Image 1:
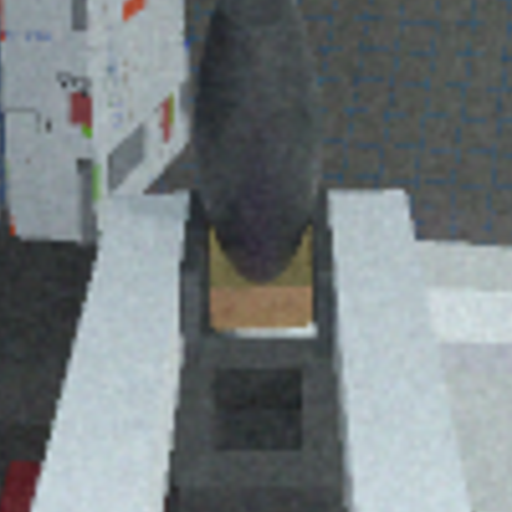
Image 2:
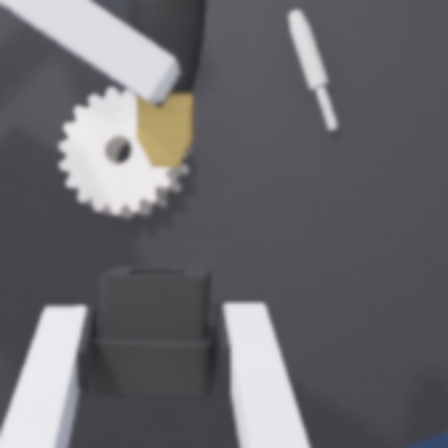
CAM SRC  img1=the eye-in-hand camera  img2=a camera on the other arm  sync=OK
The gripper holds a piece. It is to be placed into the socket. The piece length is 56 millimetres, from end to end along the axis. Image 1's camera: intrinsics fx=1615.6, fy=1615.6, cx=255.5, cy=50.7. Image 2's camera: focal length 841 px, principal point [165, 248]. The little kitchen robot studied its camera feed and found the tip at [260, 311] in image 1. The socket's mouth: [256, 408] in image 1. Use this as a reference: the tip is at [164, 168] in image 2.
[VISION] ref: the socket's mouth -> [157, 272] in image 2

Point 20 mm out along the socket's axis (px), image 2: [158, 177]
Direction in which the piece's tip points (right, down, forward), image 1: [0.01, 0.63, 0.77]
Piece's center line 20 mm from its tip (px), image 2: [165, 70]
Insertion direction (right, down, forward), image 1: [0.02, 0.63, 0.77]
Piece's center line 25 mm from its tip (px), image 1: [259, 191]
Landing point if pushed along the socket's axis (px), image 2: [164, 272]
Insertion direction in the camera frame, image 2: [-0.01, 1.00, 0.07]
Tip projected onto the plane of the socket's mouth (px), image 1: [263, 397]
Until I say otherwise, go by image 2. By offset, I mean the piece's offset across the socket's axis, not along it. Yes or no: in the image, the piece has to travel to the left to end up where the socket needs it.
Yes
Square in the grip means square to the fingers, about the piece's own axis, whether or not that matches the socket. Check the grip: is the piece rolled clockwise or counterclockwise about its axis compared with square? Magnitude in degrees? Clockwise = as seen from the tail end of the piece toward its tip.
Counterclockwise, 2°
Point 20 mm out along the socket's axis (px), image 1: [252, 330]
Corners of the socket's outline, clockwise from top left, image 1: [211, 368], [301, 367], [302, 450], [210, 451]
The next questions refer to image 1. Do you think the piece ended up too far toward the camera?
No
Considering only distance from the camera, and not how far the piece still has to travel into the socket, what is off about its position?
It is too far from the camera
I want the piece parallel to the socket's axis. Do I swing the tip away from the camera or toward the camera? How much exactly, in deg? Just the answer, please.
0°
